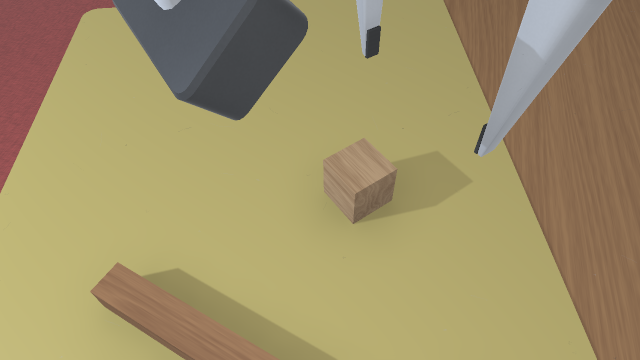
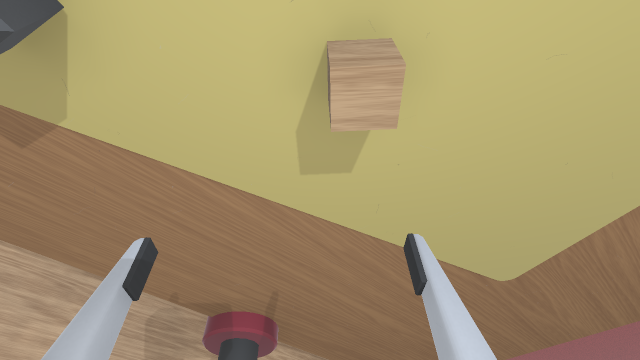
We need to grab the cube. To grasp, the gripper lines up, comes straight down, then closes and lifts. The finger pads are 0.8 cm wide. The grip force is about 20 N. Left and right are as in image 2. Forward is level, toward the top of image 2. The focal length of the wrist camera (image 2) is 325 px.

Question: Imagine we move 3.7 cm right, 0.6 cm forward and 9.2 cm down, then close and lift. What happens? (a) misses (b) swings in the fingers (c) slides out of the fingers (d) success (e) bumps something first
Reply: d

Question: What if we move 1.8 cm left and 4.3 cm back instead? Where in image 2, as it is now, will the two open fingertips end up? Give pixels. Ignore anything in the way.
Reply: (144, 310) and (341, 306)

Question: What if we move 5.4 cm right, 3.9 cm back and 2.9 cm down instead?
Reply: (322, 241) and (490, 239)

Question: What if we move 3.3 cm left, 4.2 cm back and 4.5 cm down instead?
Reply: (149, 223) and (306, 221)

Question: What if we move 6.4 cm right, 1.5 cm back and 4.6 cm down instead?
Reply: (345, 178) and (516, 176)

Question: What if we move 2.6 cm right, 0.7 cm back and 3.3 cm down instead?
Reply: (254, 187) and (447, 185)

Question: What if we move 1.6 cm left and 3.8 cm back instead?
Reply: (147, 304) and (349, 300)

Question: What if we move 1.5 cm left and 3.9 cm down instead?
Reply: (151, 165) and (346, 163)

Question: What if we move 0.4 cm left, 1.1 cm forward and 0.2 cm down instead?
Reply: (130, 215) and (396, 212)
